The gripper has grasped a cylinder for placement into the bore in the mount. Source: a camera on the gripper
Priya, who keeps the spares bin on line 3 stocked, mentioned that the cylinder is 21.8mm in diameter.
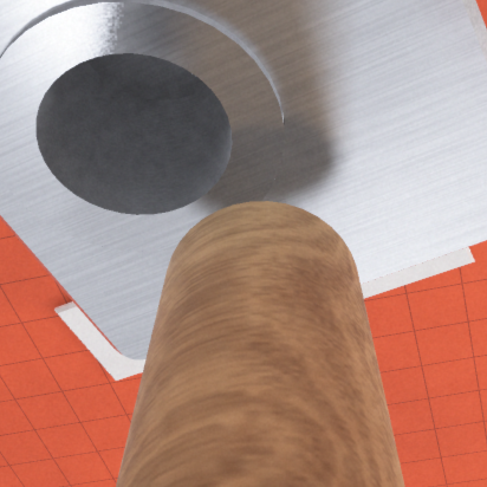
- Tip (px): [262, 290]
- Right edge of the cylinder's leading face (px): [358, 300]
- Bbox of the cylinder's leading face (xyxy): [165, 201, 359, 373]
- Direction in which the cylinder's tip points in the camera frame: [0.01, -0.33, 0.94]
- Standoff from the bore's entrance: 10.4 mm
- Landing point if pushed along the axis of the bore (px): [261, 230]
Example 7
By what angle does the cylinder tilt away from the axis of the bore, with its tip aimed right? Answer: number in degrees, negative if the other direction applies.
2
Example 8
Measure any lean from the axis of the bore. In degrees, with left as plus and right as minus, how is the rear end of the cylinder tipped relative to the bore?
+2°
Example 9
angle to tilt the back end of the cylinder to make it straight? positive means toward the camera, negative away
-16°
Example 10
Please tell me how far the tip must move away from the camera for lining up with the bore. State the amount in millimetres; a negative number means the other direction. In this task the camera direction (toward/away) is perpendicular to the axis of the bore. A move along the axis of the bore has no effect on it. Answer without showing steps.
-11.8
